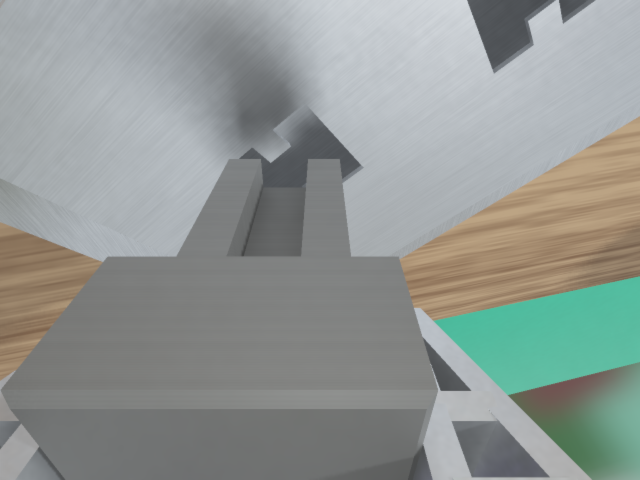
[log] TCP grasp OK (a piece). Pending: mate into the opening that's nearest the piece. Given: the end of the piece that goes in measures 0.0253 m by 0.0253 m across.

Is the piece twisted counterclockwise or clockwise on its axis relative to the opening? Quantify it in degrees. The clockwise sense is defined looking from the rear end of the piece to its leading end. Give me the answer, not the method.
clockwise, 39°

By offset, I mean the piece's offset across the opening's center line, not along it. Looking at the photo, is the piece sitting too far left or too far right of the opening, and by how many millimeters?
Too far left, 5 mm

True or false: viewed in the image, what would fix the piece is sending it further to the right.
True

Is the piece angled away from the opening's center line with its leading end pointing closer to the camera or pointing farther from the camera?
farther

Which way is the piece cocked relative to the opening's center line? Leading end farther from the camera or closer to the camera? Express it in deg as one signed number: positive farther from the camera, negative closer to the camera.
17

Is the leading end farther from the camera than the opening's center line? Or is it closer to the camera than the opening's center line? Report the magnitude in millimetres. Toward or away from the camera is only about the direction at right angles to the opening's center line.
closer, 3 mm

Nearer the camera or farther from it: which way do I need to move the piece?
Farther from it.

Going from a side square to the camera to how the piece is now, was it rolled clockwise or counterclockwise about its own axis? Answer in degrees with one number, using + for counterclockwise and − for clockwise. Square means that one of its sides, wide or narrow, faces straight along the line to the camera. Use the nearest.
10
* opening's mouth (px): (297, 169)
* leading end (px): (287, 205)
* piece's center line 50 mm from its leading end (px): (261, 376)
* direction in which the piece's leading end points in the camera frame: [0.00, -0.55, 0.83]
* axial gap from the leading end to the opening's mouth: 17 mm
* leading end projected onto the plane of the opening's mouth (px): (277, 164)
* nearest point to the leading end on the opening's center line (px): (308, 209)
